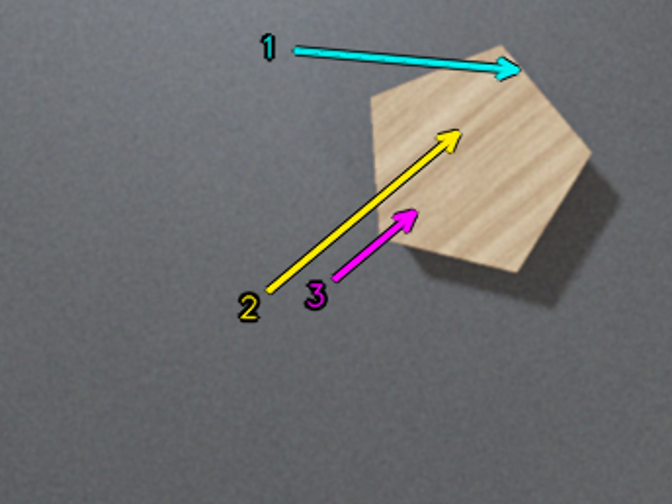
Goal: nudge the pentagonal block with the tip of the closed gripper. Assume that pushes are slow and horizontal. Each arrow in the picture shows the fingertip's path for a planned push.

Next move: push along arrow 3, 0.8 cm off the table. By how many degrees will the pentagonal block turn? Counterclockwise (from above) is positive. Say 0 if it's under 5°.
0
